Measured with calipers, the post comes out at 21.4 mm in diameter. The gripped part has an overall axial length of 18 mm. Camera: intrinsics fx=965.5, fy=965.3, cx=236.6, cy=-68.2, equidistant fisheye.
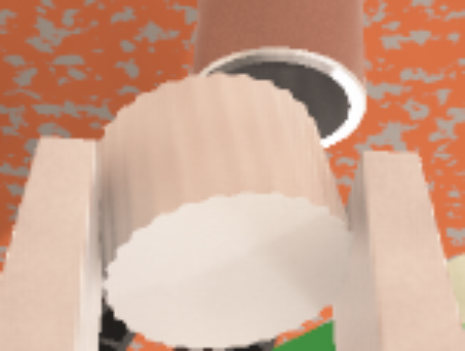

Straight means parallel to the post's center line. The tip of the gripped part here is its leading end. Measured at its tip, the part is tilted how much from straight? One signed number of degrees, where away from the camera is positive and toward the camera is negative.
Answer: +12°
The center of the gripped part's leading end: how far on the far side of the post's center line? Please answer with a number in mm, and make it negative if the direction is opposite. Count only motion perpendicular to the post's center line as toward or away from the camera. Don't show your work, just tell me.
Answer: 3.7
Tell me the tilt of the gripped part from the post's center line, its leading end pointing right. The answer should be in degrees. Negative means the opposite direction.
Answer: -12
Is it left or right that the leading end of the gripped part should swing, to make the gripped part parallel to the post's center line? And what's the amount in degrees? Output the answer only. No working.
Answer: right, 12°
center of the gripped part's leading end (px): [207, 159]
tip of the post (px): [277, 107]
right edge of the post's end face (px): [362, 112]
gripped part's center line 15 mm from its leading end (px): [227, 255]
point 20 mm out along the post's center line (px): [272, 255]
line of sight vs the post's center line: 53°
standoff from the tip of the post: 5.7 mm
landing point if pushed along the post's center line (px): [210, 121]
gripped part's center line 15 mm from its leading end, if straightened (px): [197, 271]
